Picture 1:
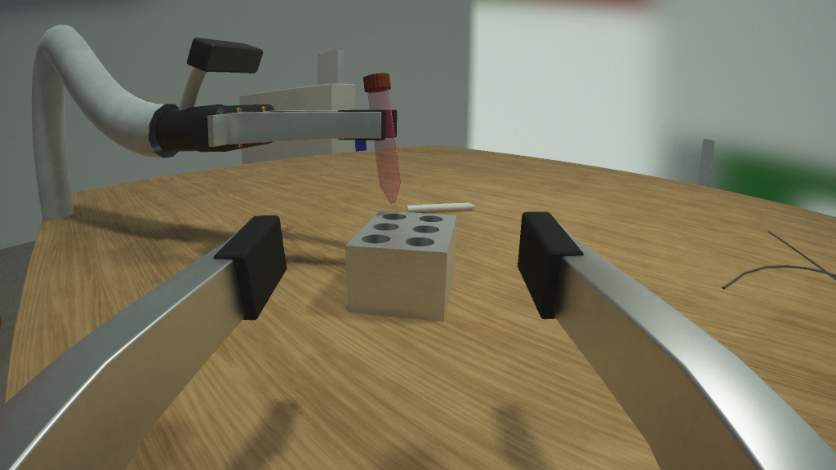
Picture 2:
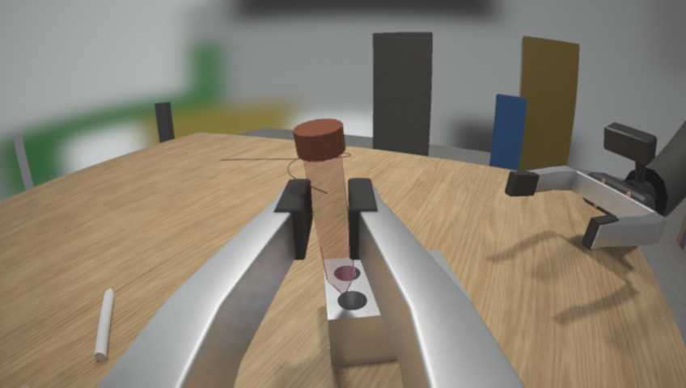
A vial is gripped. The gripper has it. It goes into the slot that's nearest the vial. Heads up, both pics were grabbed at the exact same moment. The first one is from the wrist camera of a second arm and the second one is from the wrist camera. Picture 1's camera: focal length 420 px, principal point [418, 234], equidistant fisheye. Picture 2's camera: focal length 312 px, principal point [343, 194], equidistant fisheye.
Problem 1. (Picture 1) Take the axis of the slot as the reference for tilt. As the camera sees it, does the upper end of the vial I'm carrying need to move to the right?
Yes
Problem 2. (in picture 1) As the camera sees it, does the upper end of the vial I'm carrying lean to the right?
No
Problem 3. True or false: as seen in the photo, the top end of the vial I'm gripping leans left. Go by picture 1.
True
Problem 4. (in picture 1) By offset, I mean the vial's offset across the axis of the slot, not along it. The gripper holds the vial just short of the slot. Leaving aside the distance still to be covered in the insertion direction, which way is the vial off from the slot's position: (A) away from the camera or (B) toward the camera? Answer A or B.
A
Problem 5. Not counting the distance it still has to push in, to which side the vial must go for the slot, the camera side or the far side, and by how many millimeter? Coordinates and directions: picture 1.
To the camera side, 5.5 mm.
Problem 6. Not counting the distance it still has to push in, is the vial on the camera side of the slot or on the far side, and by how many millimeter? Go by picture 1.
On the far side, 5.5 mm.
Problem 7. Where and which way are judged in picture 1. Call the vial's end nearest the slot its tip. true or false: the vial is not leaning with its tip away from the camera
true
